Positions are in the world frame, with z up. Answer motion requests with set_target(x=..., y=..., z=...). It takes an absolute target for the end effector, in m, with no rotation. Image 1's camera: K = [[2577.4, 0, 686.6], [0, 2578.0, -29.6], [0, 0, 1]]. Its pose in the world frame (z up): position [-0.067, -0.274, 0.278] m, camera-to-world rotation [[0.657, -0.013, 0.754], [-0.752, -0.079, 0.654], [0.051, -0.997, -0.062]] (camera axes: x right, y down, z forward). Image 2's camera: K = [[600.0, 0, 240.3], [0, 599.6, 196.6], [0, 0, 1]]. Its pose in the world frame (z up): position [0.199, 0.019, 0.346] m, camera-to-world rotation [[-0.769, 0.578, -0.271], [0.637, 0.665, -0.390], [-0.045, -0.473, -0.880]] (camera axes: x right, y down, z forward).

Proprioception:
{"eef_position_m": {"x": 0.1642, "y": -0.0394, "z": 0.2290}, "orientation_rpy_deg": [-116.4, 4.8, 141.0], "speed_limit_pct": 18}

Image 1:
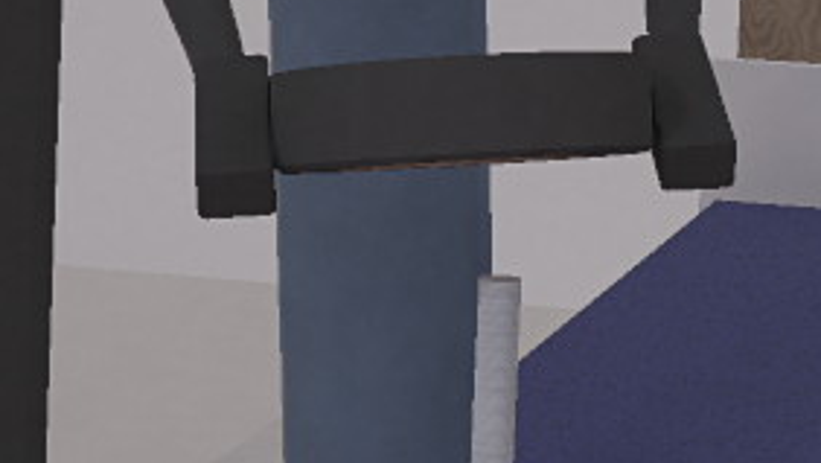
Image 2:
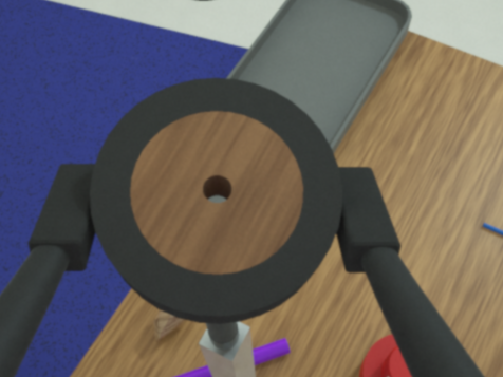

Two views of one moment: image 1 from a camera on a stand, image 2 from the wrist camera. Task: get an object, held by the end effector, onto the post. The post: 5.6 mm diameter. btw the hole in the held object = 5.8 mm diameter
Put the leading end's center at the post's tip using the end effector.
set_target(x=0.1685, y=-0.0426, z=0.2137)
